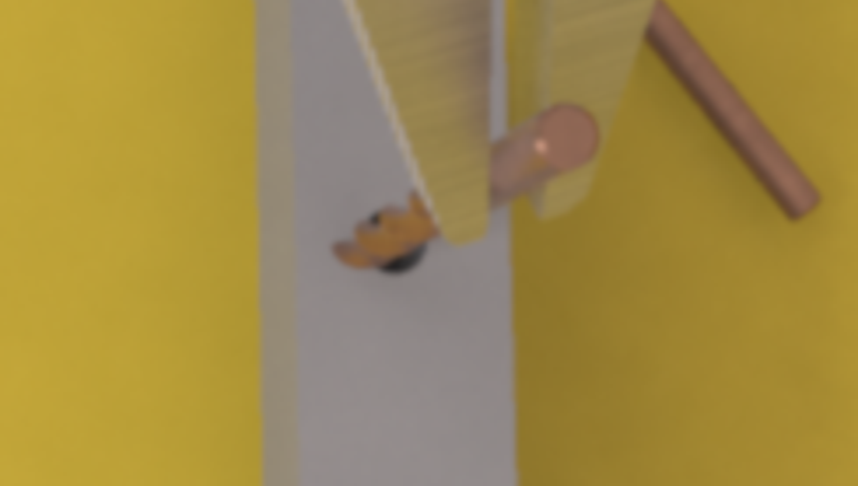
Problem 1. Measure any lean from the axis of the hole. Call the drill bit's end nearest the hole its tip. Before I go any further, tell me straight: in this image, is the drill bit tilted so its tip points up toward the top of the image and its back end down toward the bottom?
No
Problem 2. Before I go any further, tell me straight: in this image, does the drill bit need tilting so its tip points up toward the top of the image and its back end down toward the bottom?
Yes
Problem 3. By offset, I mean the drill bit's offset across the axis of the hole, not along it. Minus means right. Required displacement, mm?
-3.2 mm
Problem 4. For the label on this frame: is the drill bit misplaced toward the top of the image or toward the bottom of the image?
Bottom
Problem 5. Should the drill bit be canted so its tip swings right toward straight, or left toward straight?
Right
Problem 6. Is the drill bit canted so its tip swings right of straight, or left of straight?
Left
